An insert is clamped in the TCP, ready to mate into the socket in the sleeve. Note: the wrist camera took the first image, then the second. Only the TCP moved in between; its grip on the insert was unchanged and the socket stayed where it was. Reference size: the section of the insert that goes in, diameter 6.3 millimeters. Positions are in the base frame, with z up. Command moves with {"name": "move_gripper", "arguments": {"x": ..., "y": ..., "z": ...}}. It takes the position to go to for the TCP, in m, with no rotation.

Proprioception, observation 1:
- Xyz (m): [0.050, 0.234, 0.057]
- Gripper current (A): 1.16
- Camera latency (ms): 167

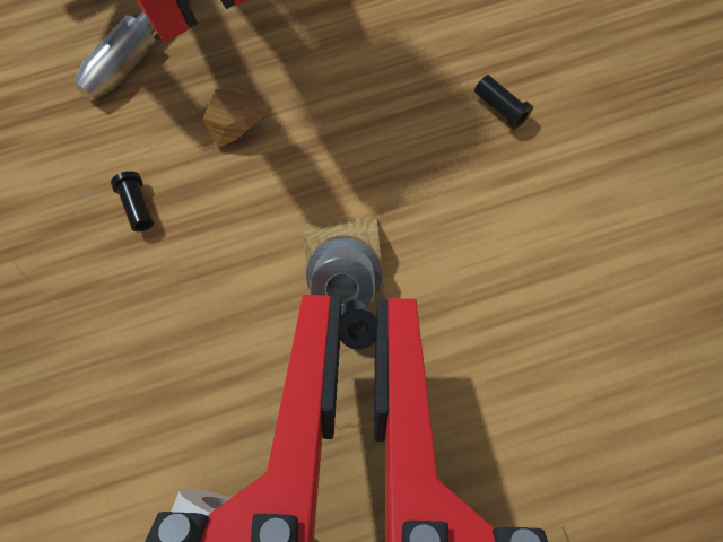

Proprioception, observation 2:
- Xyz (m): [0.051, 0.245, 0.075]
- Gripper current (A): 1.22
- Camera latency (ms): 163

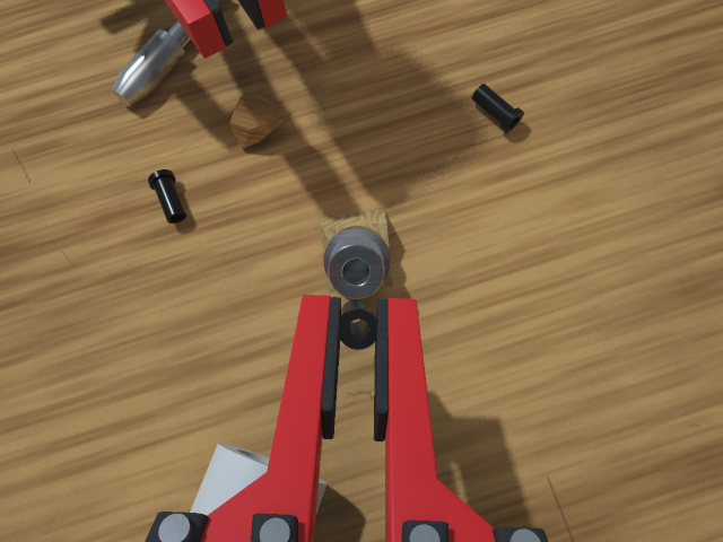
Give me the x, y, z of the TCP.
[0.051, 0.245, 0.075]
